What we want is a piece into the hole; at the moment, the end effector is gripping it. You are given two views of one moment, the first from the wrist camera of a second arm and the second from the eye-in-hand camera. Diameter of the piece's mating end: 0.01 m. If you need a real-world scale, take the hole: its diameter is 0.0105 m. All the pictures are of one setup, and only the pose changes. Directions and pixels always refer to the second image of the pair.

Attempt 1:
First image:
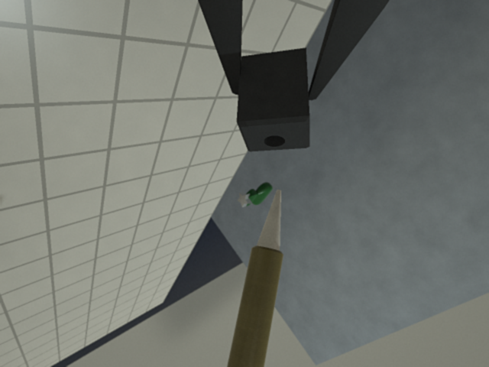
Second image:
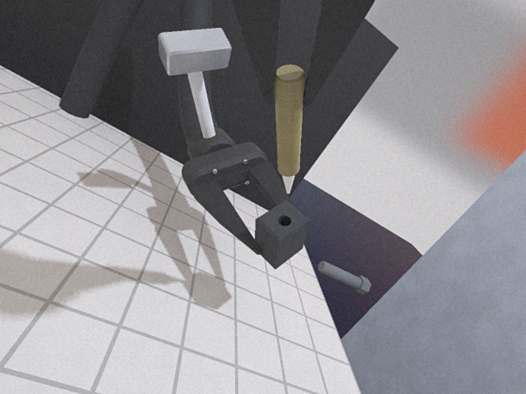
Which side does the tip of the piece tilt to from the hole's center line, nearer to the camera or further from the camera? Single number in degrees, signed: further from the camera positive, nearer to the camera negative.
10
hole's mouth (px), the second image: [284, 220]
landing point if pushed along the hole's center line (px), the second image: [284, 217]
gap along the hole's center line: 27 mm

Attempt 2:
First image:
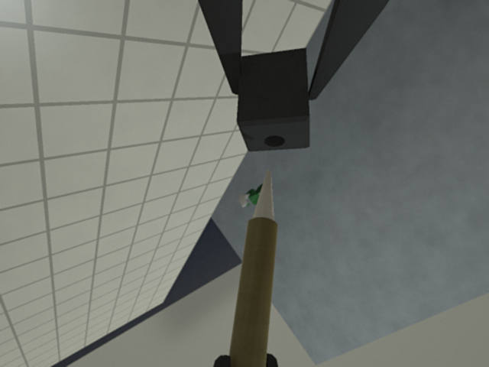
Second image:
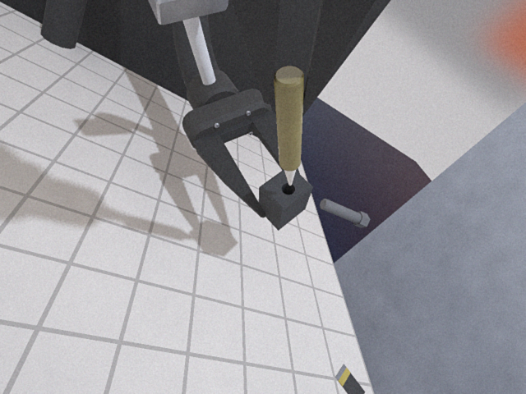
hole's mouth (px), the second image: [288, 188]
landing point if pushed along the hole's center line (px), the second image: [288, 193]
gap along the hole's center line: 14 mm

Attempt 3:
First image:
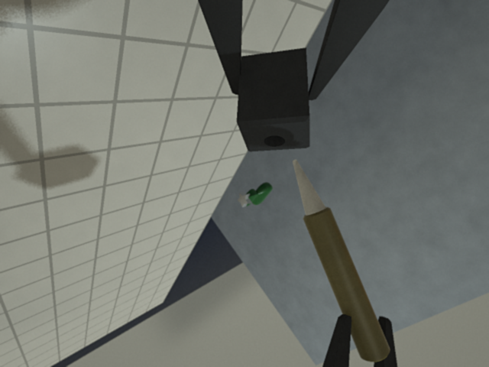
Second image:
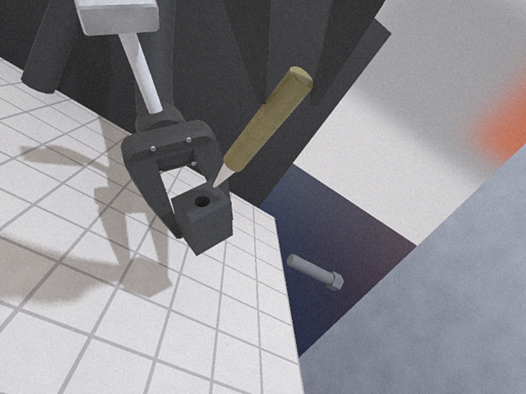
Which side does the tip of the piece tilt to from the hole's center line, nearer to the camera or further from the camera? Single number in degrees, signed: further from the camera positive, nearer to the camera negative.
11
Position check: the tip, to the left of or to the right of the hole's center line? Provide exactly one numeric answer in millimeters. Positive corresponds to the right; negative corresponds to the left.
9
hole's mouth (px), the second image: [202, 201]
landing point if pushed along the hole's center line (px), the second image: [215, 196]
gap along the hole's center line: 10 mm

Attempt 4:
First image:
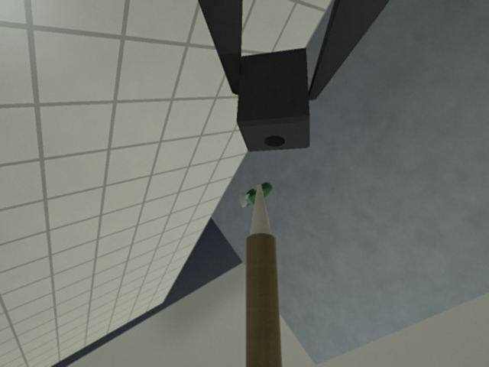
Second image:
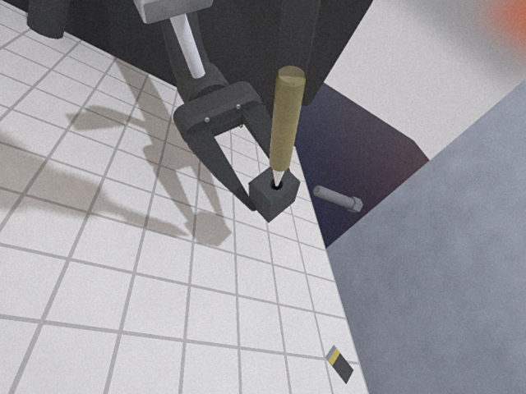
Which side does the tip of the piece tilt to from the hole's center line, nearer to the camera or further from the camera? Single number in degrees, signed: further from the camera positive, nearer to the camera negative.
-5
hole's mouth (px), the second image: [276, 184]
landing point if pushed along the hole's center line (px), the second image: [274, 196]
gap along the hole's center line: 20 mm

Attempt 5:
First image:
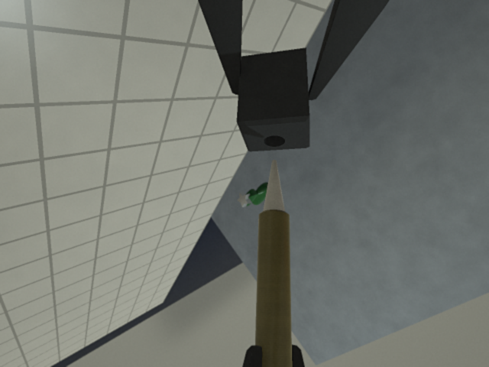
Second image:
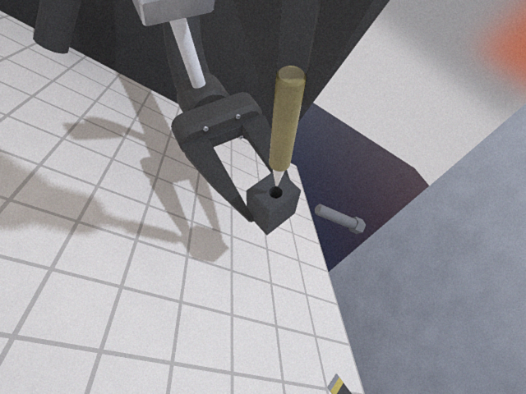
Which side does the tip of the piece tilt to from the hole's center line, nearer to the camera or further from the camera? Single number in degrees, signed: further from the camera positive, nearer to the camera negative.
0
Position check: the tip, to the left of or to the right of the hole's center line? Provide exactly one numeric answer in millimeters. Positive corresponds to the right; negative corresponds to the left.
0
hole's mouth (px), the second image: [275, 192]
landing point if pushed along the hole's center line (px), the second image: [275, 192]
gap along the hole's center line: 11 mm

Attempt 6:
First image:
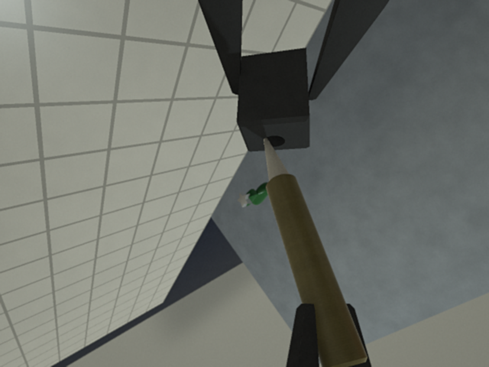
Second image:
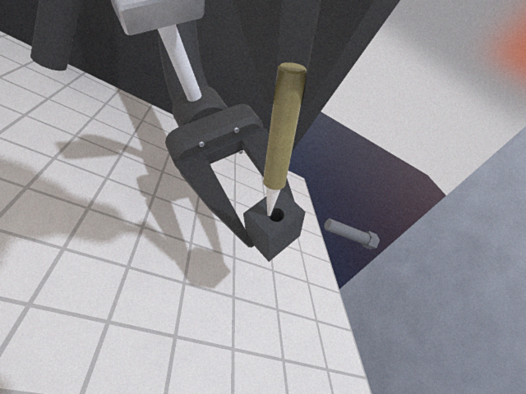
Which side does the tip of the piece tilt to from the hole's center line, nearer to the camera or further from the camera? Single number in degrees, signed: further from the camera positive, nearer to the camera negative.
-19
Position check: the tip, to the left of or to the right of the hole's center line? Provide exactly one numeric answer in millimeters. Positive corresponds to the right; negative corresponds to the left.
-5
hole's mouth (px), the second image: [276, 214]
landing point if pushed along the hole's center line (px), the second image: [268, 215]
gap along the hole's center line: 0 mm
